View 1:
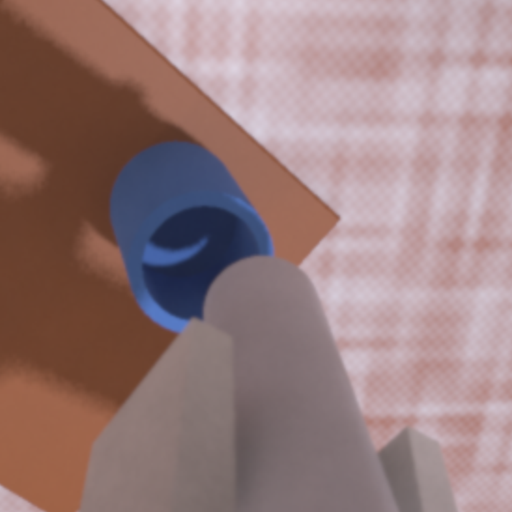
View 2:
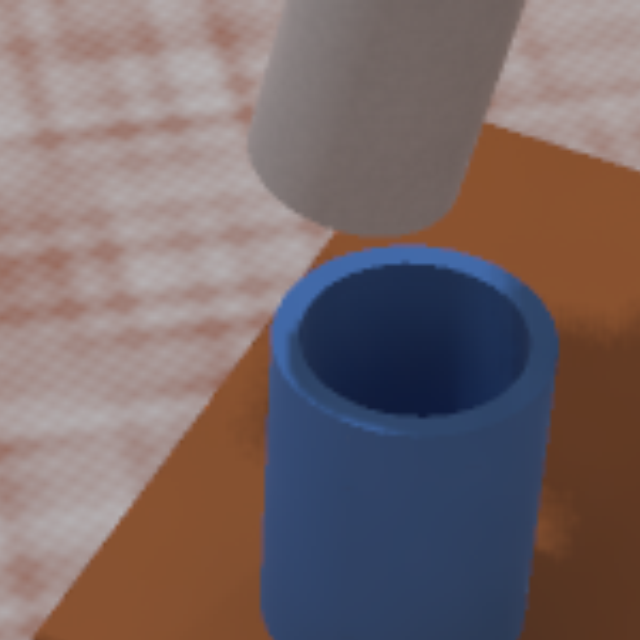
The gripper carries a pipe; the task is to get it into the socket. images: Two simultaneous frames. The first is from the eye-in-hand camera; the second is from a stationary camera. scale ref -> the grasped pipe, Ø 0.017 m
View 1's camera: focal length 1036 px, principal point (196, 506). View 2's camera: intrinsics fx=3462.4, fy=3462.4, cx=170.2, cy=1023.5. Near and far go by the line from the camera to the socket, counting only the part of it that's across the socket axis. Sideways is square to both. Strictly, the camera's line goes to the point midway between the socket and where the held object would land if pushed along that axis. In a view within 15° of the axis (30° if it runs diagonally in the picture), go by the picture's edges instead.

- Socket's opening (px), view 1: (201, 265)
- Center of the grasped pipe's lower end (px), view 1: (262, 314)
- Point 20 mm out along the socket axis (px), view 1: (225, 314)
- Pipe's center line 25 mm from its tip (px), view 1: (272, 373)
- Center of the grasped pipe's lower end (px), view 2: (354, 159)
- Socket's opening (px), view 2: (414, 338)
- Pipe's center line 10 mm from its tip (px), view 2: (386, 58)
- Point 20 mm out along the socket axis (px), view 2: (431, 137)
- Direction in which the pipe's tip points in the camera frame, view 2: [-0.20, 0.56, 0.81]
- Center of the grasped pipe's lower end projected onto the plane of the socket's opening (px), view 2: (342, 340)
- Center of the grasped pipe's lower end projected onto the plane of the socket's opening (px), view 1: (237, 270)
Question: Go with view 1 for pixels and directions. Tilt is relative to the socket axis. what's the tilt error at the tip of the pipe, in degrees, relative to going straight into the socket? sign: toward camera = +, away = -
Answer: -10°
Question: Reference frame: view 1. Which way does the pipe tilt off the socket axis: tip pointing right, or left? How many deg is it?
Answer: 6° right
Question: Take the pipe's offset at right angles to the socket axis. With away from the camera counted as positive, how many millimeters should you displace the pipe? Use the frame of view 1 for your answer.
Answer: -3.6 mm
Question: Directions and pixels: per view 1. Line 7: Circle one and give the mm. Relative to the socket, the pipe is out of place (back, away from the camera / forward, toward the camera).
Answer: Back, away from the camera, 3.6 mm
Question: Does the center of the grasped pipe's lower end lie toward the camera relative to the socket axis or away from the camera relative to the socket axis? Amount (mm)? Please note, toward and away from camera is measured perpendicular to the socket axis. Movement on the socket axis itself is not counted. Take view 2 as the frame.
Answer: 0.9 mm toward
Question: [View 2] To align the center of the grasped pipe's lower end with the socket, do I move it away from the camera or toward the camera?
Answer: Away
